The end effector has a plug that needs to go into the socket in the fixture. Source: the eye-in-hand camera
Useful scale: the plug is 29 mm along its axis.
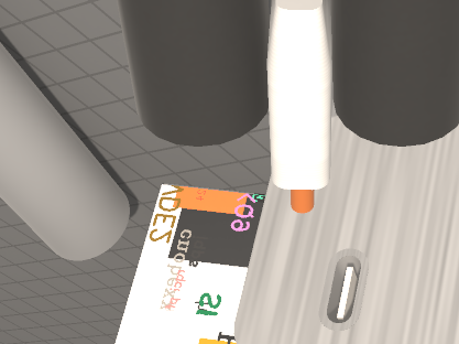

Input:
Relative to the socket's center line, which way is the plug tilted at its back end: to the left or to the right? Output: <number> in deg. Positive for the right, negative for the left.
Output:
+13

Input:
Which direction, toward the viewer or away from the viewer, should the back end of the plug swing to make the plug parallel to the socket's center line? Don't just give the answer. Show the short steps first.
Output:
Leading end at x=303, y=186
20 mm back along its center line: x=301, y=48
If it were straight, that would be at x=264, y=83
The difference has a component of 24.3 px away from the viewer
At about 8.29 px/mm, that's 24.3 / 8.29 = 2.9 mm
Its back end leans asin(2.9 / 20) = 8° that way, so its leading end points toward the viewer
Final answer: Toward

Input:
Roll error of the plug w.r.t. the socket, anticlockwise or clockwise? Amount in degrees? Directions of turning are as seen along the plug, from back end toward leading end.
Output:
Anticlockwise, 11°

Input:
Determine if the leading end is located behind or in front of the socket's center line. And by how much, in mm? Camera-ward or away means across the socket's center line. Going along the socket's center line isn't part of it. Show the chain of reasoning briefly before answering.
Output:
Leading end at x=303, y=186, socket at x=344, y=289
Gap along the axis ≈ 17.9 mm
Pushed straight in, it lands at x=330, y=258
Its miss has a component of 33.2 px away from the viewer
Scale that way ≈ 7.41 px/mm
Offset = 33.2 / 7.41 = 4.5 mm
Final answer: Behind, 4.5 mm
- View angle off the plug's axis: 42°
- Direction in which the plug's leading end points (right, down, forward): [-0.03, 0.69, 0.73]
